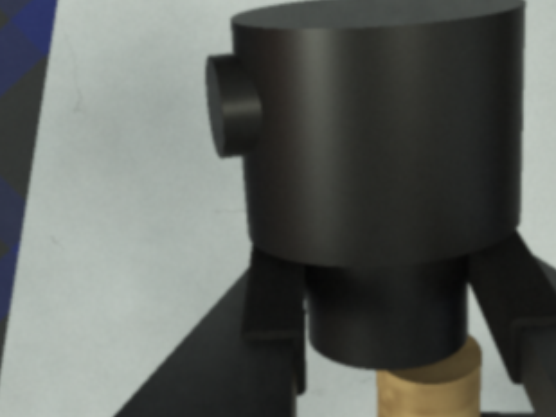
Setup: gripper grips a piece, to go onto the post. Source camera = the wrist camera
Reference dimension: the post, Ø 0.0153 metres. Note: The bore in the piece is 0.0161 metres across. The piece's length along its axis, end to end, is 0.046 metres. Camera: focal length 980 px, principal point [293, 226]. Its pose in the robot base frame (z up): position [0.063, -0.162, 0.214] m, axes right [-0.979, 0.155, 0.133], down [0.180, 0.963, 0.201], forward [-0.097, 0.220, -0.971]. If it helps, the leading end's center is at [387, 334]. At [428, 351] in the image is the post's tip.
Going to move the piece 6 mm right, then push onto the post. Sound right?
Not yet. Tilt the piece's tail end 9 degrees toward the camera, pivoting on its leading end. Then make that move, and slide it straight on.

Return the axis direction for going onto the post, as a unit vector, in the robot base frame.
[0.05, 0.96, -0.28]

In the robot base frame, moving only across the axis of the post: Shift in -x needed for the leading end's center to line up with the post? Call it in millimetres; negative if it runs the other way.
6

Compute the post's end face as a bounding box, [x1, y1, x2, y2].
[375, 322, 482, 384]

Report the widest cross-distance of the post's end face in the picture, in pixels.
106

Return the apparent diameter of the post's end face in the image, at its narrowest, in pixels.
62

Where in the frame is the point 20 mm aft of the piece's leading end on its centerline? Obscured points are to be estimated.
[383, 202]

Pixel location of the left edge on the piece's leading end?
[308, 334]

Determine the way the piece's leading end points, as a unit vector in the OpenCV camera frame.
[0.06, 0.94, 0.33]

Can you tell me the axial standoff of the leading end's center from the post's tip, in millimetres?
3

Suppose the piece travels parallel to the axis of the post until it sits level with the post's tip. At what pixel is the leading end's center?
[387, 352]
